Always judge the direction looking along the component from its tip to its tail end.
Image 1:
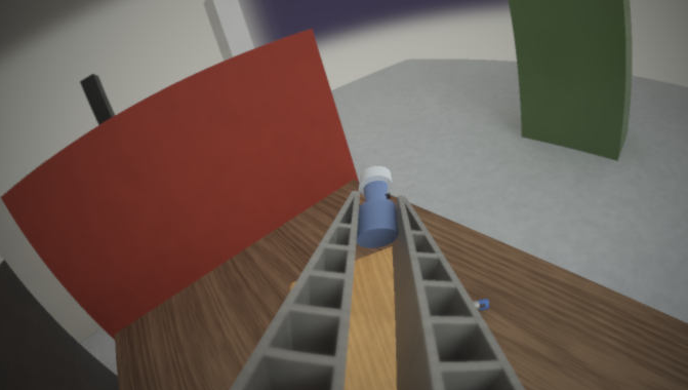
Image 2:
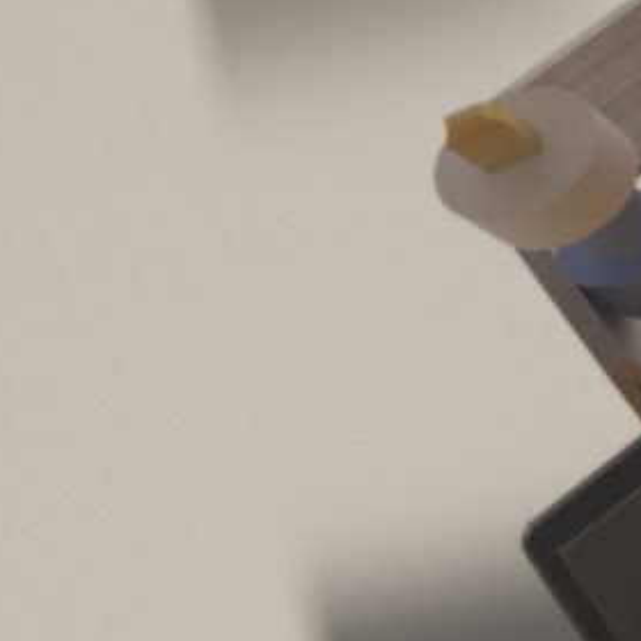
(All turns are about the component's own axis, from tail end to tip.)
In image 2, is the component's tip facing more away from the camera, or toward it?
Toward

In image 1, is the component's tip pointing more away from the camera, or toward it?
Away

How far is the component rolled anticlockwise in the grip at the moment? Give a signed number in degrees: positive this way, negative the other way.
-20
